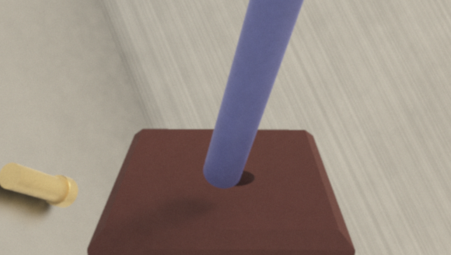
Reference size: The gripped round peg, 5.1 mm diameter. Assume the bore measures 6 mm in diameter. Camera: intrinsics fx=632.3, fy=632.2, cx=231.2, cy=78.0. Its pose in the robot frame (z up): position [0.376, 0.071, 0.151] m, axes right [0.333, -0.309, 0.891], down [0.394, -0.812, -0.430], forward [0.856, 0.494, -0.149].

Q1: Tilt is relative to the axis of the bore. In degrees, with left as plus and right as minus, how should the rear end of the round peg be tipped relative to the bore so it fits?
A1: +10°

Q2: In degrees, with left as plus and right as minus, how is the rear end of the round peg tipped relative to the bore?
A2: -10°

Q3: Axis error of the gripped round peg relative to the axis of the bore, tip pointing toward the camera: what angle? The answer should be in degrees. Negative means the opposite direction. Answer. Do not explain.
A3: -33

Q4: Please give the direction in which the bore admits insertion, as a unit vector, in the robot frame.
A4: [0.60, -0.65, -0.46]

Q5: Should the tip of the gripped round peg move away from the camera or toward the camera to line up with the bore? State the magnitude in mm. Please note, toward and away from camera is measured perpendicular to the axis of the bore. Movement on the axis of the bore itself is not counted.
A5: Away, 8 mm

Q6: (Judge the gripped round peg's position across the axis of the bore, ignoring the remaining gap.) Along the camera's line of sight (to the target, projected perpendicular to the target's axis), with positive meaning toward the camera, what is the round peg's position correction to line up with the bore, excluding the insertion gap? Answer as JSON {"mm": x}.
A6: {"mm": -8}

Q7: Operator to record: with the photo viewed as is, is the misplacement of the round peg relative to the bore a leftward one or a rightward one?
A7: Leftward

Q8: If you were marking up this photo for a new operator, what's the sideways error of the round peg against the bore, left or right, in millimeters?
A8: Left, 2 mm

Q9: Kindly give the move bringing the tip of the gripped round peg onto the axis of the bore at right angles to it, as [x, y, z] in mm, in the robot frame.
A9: [6.4, 4.9, 1.4]

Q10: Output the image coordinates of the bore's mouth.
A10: (234, 177)

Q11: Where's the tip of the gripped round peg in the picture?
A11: (221, 173)

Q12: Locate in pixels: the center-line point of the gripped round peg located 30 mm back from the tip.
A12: (273, 7)

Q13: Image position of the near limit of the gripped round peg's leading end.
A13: (219, 186)

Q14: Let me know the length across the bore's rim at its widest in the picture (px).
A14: 40 px

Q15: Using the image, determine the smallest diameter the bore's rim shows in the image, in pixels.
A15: 17 px

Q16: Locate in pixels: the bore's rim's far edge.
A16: (234, 169)

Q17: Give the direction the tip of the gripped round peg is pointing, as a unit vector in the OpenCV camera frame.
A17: [-0.18, 0.66, 0.73]

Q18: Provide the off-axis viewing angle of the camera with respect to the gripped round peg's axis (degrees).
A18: 34°

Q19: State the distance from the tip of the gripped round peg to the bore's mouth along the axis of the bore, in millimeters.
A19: 4 mm

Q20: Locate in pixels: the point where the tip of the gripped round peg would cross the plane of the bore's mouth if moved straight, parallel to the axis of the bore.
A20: (221, 201)
